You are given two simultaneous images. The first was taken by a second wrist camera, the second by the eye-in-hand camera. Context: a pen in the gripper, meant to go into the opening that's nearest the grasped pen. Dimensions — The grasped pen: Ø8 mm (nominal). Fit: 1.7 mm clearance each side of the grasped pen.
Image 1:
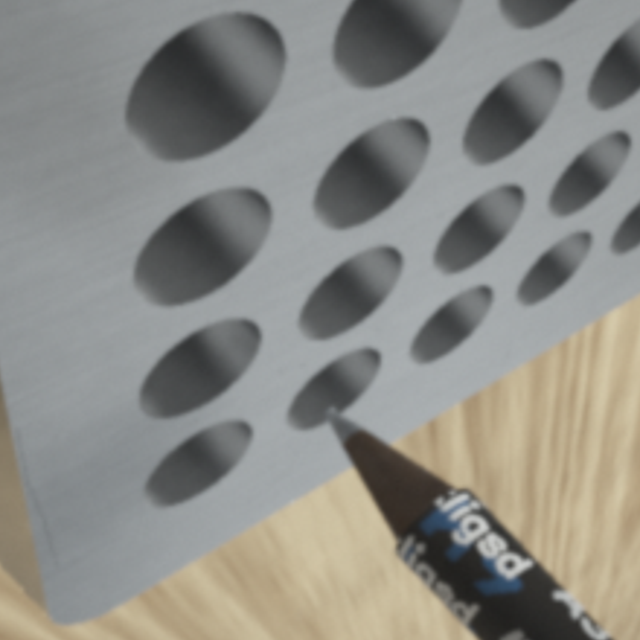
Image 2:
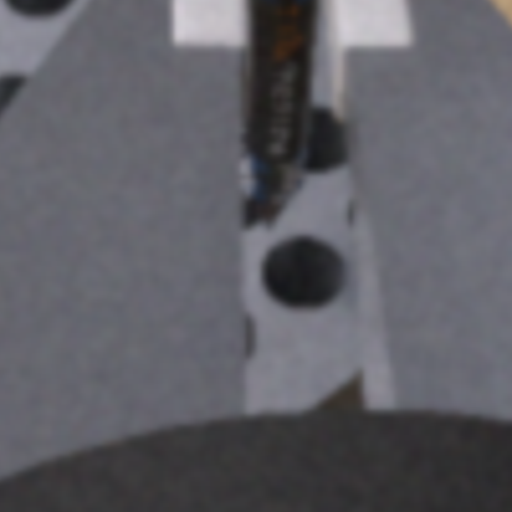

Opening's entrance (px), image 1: x=202, y=369
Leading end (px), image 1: x=328, y=411
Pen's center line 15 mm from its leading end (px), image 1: x=452, y=542
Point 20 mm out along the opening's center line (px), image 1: x=367, y=543
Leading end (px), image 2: x=268, y=227
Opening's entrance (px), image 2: x=303, y=272
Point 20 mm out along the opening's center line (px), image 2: x=311, y=196
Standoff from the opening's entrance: 9.7 mm
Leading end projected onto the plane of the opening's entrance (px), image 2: x=266, y=263
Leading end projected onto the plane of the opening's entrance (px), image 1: x=247, y=326
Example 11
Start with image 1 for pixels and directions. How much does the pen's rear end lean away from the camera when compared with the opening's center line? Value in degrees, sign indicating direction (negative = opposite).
0.0
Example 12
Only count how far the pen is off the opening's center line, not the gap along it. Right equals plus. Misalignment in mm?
5.0 mm
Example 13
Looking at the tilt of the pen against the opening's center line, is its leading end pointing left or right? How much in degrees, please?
0.0°
